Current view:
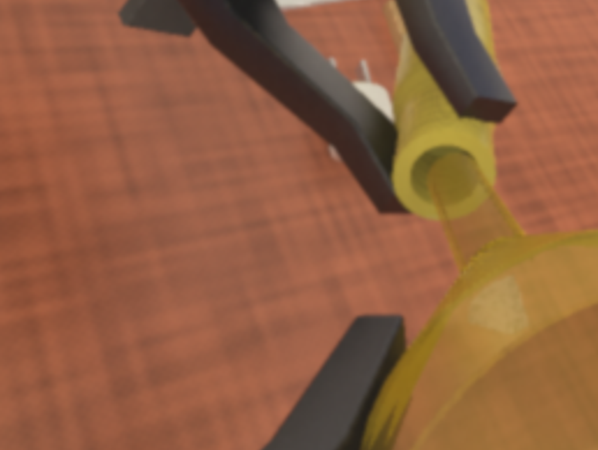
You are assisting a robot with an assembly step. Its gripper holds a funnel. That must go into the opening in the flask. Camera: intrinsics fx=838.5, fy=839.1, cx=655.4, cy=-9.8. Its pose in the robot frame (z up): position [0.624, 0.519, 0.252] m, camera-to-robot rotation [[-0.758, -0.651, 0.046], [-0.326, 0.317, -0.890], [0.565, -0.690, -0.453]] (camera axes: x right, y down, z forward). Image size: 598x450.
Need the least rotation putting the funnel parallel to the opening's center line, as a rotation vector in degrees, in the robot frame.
[-7, 2, -12]
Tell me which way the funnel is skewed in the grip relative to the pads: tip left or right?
Left
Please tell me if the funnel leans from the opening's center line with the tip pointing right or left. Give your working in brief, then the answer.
Tip at (453,176)
50 mm back along its center line: (553,370)
If it were straight, that would be at (451,380)
The difference has a component of 103.7 px right
At about 8.46 px/mm, that's 103.7 / 8.46 = 12.3 mm
Its back end leans asin(12.3 / 50) = 14° that way, so its tip points left
=> Left
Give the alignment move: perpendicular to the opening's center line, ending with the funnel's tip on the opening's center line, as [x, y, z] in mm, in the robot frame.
[-1.2, 1.1, -3.8]
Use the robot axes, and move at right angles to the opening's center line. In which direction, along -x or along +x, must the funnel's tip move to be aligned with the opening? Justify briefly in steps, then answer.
Move right ≈ -1.4 mm, along [-0.74, -0.52, 0.43]
Move to the far side ≈ 3.9 mm, along [-0.55, 0.10, -0.83]
x: -1.4 × -0.74 + 3.9 × -0.55 = -1.1 mm
=> -x
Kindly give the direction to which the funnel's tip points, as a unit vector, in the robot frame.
[0.57, -0.70, -0.44]
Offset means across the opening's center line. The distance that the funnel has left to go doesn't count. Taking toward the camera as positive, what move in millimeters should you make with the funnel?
-3.9 mm
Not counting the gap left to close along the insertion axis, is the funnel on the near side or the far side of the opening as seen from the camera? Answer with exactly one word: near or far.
near
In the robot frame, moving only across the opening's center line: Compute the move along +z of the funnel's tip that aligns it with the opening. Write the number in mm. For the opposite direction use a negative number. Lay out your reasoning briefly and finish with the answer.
Move right ≈ -1.4 mm, along [-0.74, -0.52, 0.43]
Move to the far side ≈ 3.9 mm, along [-0.55, 0.10, -0.83]
z: -1.4 × 0.43 + 3.9 × -0.83 = -3.8 mm
=> -3.8
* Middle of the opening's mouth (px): (445,175)
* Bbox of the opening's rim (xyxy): [410, 144, 479, 206]
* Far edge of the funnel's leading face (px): (452,199)
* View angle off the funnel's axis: 32°
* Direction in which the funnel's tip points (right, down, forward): [-0.45, -0.29, 0.84]
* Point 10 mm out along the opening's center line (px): (444,203)
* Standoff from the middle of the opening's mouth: 7.9 mm
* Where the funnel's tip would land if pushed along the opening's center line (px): (453,156)
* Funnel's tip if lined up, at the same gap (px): (444,197)
